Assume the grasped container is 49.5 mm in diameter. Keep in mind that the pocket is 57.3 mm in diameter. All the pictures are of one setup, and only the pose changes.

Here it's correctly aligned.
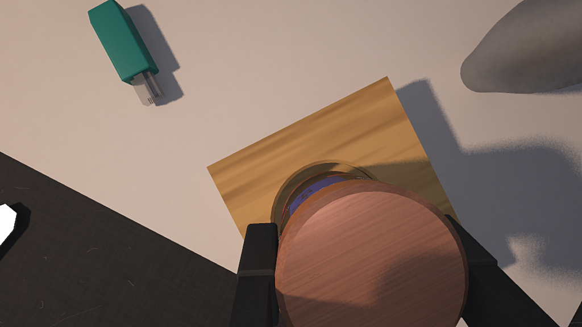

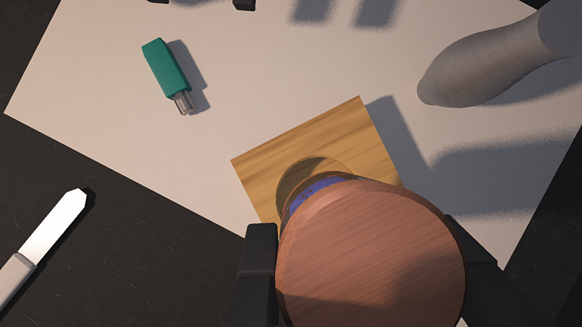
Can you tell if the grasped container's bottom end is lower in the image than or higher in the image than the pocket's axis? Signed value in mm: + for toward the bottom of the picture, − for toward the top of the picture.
+3
